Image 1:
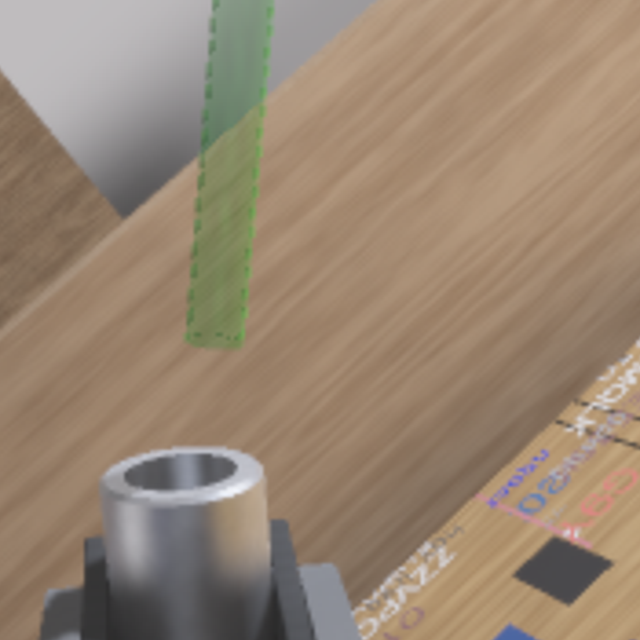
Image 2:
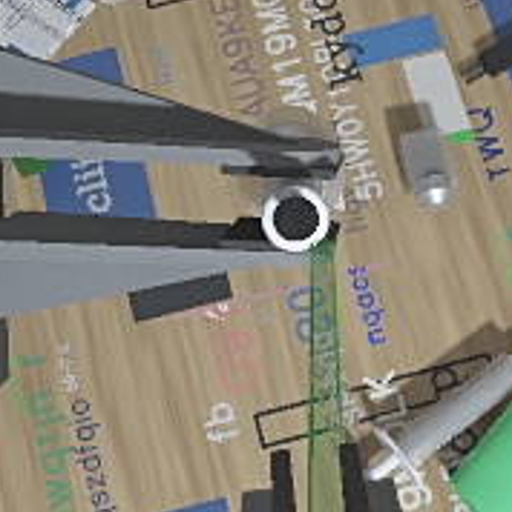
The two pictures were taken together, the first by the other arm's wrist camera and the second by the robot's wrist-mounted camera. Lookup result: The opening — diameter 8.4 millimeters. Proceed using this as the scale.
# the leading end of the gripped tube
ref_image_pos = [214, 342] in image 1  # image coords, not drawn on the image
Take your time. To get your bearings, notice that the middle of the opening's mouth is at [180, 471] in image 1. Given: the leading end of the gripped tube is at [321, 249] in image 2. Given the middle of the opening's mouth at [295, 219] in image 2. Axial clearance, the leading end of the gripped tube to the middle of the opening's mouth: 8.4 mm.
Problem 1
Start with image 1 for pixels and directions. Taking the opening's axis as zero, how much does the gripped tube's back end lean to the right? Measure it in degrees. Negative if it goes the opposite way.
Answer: +9.6
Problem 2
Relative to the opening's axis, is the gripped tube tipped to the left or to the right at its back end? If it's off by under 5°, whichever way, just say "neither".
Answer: right
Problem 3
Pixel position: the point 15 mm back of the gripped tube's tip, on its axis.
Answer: [231, 141]
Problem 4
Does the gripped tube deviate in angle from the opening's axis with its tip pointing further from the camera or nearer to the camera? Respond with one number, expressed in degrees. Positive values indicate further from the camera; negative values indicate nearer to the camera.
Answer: +1.3
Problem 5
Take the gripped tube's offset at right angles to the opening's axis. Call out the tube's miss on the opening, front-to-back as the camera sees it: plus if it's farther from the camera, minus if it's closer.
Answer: +4.4 mm
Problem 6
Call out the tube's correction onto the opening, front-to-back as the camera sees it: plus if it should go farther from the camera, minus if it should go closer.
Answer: -4.4 mm
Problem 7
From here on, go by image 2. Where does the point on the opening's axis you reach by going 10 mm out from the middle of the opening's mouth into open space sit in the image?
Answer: [296, 230]
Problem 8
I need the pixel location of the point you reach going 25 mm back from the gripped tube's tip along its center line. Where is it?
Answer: [323, 312]
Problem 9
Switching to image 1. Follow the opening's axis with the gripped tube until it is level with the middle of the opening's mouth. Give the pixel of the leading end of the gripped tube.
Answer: [223, 448]
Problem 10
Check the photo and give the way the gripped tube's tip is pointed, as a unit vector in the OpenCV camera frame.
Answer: [-0.07, 0.97, 0.24]
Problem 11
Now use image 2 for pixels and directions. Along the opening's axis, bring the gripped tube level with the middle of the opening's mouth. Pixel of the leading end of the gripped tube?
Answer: [319, 238]
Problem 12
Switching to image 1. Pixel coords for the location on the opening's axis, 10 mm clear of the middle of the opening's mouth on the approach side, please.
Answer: [167, 338]
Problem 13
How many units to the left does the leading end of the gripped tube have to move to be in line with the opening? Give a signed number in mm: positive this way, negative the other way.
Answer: +3.4
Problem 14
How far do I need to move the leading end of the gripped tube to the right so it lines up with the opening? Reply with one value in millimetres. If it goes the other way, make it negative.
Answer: -3.4
